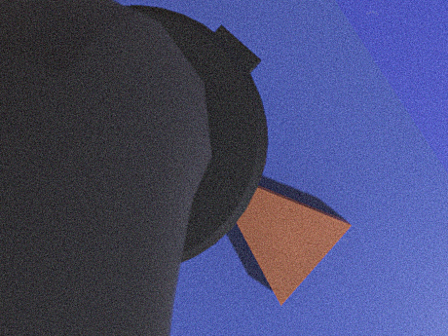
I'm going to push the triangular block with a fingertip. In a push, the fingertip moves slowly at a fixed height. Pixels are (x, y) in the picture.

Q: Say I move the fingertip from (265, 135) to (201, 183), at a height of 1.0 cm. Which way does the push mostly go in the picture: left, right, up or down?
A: left

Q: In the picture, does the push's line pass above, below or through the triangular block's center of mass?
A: Above it

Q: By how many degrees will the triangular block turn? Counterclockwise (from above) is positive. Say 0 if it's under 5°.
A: 25
